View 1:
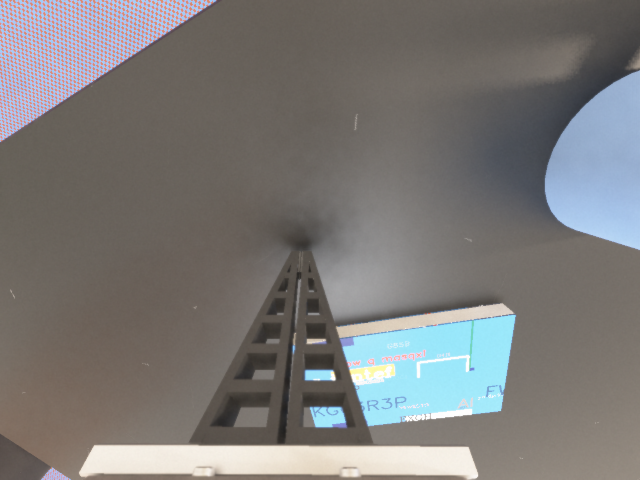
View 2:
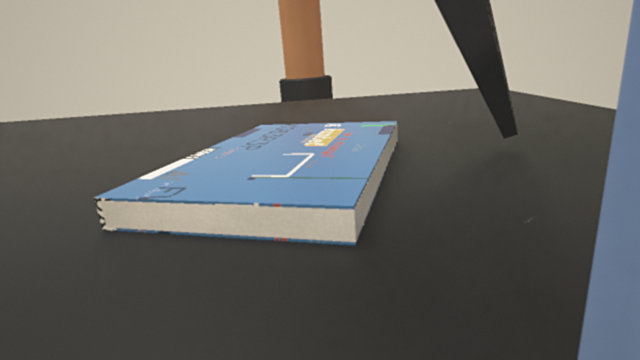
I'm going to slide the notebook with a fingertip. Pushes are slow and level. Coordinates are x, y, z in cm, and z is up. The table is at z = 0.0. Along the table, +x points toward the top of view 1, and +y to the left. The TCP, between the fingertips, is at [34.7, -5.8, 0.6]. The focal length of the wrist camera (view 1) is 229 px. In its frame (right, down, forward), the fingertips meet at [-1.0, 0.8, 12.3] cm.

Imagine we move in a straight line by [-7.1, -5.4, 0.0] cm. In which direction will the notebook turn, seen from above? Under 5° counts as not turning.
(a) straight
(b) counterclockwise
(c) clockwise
a

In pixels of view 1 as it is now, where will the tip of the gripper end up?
[388, 354]
